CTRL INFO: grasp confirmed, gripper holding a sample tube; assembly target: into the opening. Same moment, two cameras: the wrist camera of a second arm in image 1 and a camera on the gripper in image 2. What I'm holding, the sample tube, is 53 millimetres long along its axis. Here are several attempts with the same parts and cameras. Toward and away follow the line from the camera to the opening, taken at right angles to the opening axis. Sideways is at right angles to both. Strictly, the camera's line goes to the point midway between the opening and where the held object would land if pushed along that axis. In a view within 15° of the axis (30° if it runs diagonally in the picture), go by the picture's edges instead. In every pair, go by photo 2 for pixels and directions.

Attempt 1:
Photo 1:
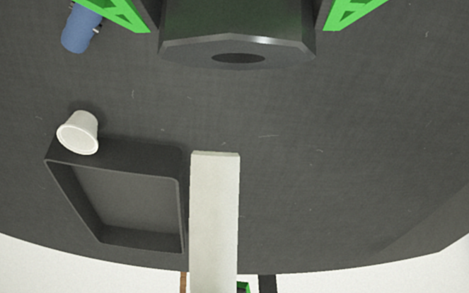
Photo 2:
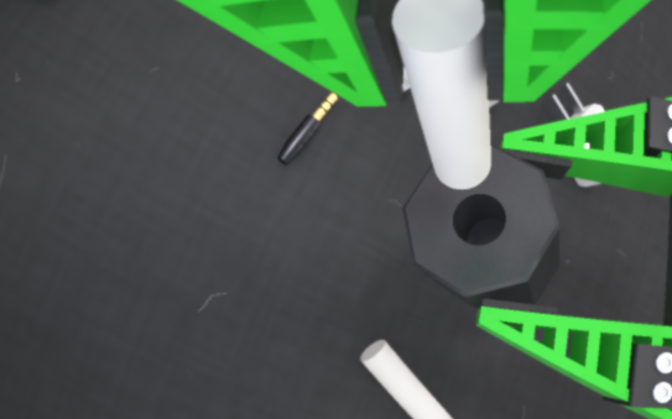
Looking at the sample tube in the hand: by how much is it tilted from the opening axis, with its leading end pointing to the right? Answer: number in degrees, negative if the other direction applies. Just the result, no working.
-6
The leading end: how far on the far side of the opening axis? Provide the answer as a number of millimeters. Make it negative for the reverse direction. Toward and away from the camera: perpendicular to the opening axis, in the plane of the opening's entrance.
5.4
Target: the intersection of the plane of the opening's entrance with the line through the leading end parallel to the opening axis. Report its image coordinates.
[478, 198]
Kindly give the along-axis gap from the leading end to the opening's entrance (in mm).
24.2 mm

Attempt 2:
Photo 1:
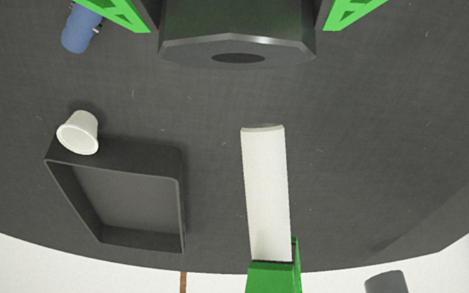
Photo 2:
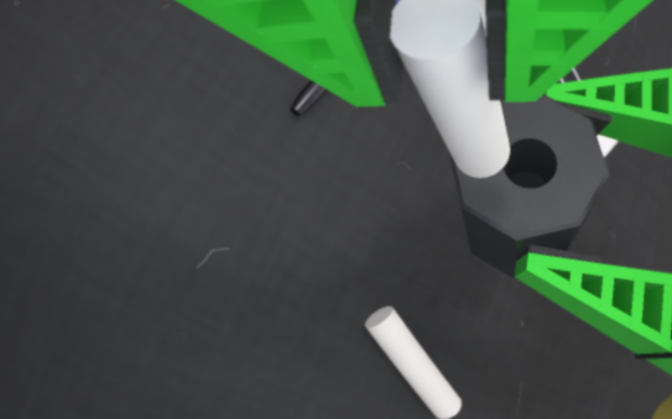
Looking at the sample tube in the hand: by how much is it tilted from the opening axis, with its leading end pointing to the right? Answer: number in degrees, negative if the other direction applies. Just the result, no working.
5
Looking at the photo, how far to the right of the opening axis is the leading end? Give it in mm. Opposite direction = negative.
-11.6
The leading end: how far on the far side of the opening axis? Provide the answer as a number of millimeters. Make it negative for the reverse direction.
-5.2
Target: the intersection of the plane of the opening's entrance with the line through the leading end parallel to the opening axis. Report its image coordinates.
[483, 180]
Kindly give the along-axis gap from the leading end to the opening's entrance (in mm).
17.5 mm
